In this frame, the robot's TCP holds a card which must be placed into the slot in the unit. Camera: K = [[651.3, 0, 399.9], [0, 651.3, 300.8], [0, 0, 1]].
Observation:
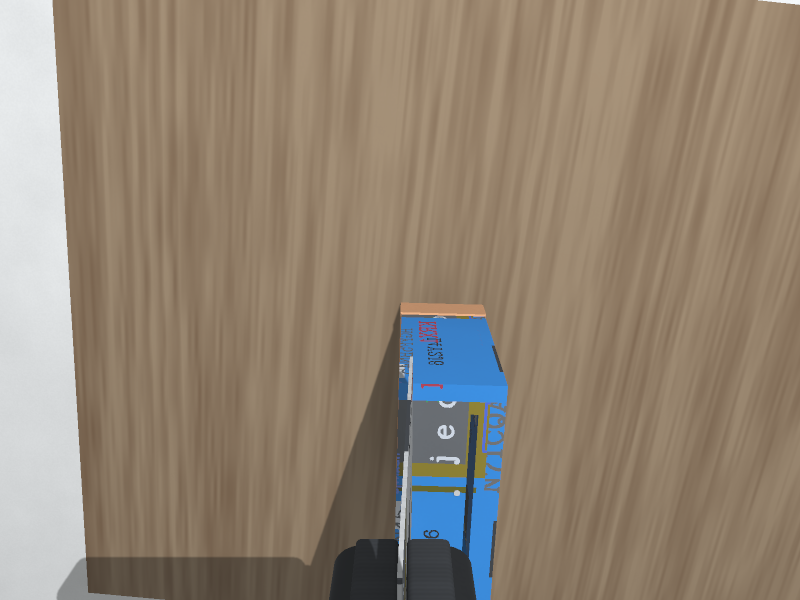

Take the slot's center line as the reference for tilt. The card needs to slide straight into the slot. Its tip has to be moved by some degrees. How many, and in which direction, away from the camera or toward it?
2 degrees, away from the camera.
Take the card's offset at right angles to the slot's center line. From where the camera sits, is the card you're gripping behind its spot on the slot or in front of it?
In front
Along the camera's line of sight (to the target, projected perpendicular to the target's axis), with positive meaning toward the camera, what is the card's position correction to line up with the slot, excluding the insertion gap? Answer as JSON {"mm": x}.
{"mm": -24}
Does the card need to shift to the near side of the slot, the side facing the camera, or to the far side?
far
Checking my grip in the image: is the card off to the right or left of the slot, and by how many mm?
Left, 17 mm
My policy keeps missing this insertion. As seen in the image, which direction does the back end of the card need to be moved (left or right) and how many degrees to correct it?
Right, 2 degrees
